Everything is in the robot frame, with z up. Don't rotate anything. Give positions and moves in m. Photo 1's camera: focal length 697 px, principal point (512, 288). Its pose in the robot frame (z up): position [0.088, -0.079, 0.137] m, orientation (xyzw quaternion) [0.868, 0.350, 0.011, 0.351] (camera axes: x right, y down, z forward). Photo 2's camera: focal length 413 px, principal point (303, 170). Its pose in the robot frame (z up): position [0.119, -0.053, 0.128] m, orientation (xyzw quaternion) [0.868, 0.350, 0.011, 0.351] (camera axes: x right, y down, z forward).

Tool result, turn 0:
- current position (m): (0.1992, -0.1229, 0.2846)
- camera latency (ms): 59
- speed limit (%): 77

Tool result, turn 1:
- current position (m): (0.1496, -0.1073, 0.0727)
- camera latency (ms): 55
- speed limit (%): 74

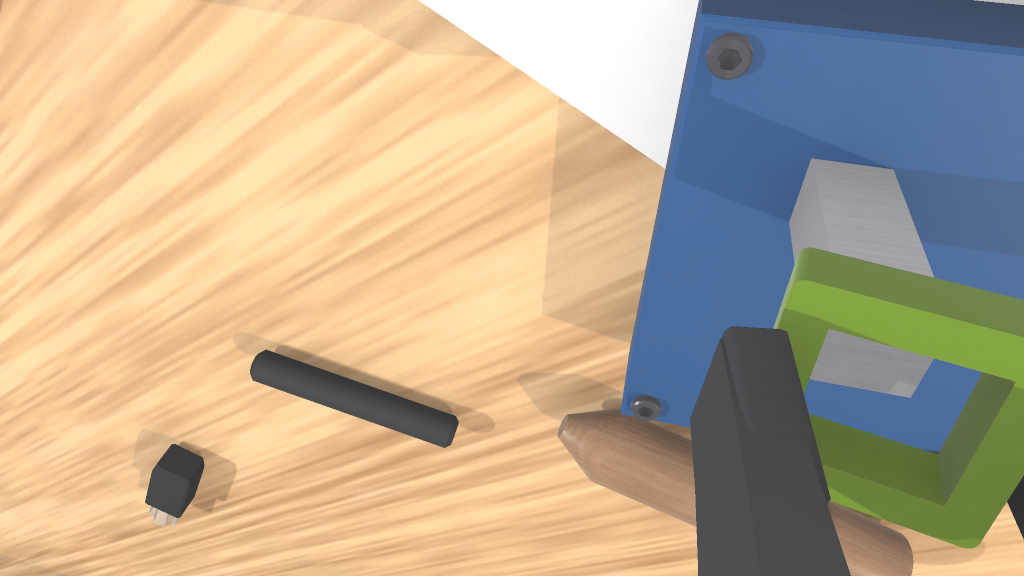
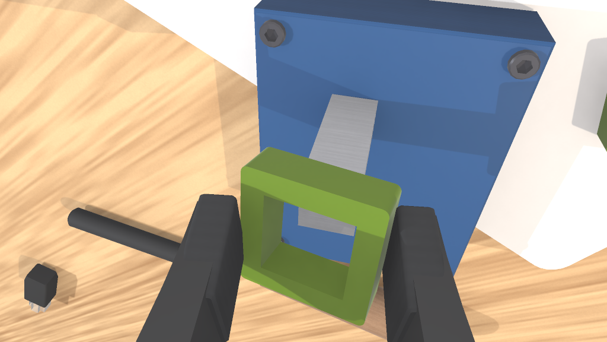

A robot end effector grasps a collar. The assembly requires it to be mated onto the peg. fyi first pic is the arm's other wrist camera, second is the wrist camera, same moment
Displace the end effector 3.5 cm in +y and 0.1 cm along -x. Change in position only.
(-0.0010, 0.0350, 0.0000)
